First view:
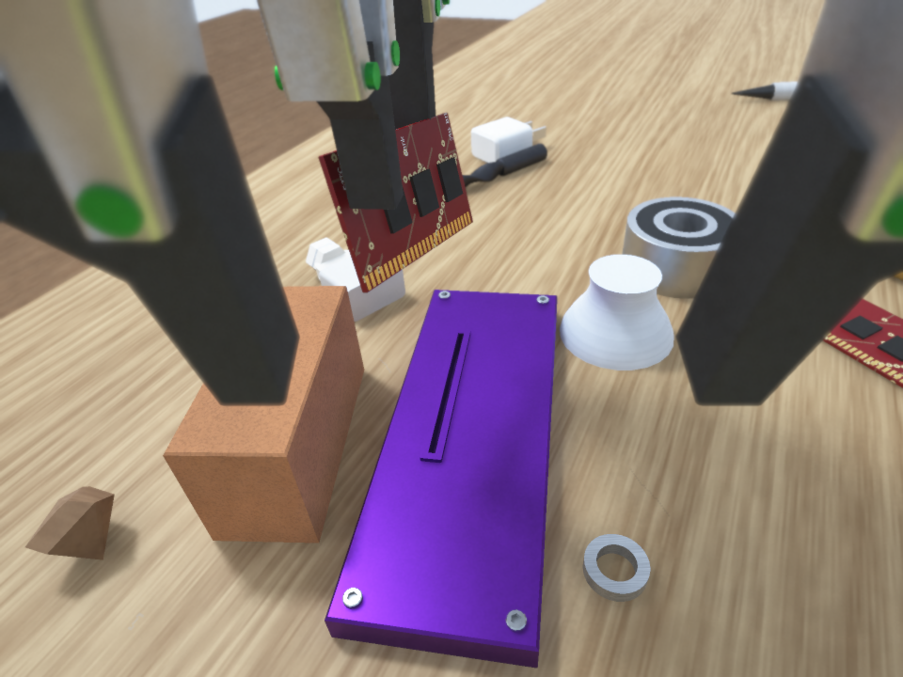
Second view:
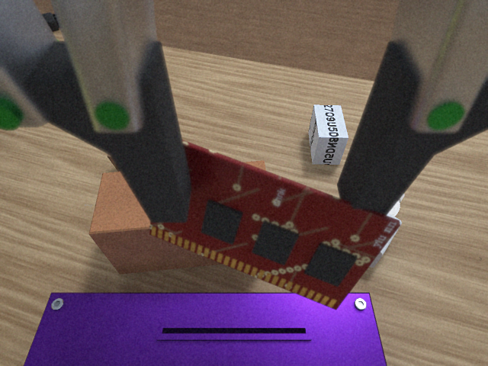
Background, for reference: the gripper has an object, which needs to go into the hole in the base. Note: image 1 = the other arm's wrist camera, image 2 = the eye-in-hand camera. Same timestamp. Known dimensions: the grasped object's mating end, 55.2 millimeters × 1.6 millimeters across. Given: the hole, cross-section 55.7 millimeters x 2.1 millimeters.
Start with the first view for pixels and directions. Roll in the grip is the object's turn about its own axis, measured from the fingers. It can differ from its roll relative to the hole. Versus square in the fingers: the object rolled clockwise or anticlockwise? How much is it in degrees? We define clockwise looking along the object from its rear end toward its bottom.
clockwise, 17°

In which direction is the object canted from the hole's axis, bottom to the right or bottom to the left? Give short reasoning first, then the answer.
Bottom at [424, 253]
20 mm back along its center line: [405, 182]
If it were straight, that would be at [417, 186]
The difference has a component of 12.4 px to the left
At about 3.82 px/mm, that's 12.4 / 3.82 = 3.2 mm
Its rear end leans asin(3.2 / 20) = 9° that way, so its bottom points to the right
So: right

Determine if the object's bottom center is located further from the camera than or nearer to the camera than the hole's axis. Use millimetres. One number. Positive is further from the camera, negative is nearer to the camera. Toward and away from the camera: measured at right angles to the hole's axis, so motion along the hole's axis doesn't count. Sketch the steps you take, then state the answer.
The first view: bottom at [424, 253], hole at [448, 386]
The second view: bottom at [240, 269], hole at [234, 330]
Let g be the gap along the axis, d the offset away from the first view's camera, and s the offset to the right in the first view
s ≈ -3.1 mm
In the first view it looks 37.6 mm out along the axis: 0.72 g + 0.69 d + 0.01 s = 37.6
In the second view it looks 3.7 mm across the axis (right is positive): 0.99 d + 0.11 s = 3.7
Solving: g = 48.4 mm, d = 4.1 mm
So: 4.1

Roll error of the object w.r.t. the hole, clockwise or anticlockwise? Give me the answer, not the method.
clockwise

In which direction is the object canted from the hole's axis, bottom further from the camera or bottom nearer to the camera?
nearer

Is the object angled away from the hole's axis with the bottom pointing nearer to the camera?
yes
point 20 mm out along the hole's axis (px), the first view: [443, 339]
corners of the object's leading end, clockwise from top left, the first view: [364, 292], [467, 223], [472, 223], [369, 291]
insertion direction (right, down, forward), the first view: [0.06, 0.77, 0.64]
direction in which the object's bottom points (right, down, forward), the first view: [0.24, 0.88, 0.40]
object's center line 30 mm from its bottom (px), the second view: [270, 186]
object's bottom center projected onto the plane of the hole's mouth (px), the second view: [242, 320]
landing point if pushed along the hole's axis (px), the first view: [437, 378]

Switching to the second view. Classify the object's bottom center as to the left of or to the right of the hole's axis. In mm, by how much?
right, 3.2 mm

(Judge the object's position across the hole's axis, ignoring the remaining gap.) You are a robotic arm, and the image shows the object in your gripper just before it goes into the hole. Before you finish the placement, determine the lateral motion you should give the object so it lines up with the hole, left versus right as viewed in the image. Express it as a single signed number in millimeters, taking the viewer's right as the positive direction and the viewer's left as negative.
-3.2 mm

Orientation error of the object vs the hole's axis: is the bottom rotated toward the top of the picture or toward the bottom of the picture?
down

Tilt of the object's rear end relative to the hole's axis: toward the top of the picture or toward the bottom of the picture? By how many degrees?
up, 13°
